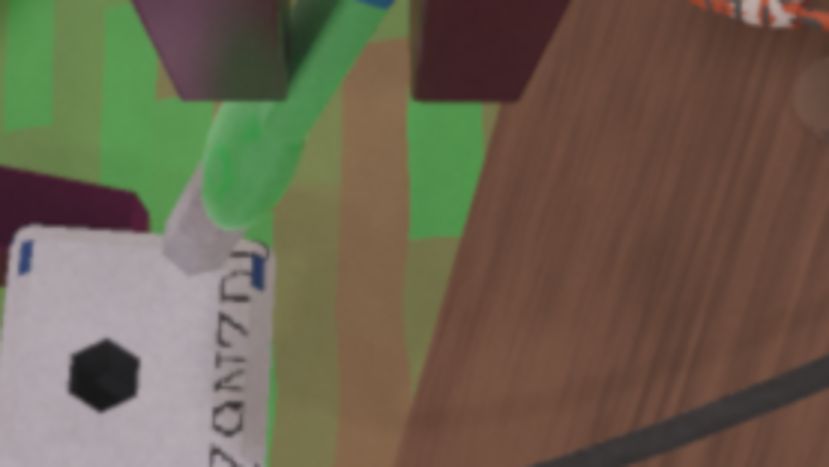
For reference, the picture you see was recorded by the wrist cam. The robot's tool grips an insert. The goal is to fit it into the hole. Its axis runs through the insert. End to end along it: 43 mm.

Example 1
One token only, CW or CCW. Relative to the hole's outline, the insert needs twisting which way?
CCW

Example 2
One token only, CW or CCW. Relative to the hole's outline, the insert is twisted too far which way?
CW

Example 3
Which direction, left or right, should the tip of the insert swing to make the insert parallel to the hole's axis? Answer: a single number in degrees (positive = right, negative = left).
16

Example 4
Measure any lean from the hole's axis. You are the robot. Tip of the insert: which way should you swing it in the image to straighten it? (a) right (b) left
a

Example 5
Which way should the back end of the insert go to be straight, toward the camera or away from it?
Toward the camera, by 7°.

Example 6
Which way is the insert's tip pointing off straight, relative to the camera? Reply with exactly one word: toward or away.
toward

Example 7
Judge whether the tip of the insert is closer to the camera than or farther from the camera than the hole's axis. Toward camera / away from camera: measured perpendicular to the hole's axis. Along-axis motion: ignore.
farther
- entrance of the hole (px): (104, 375)
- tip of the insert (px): (192, 247)
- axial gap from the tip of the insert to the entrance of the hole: 7.9 mm
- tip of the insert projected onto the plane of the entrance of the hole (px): (191, 282)
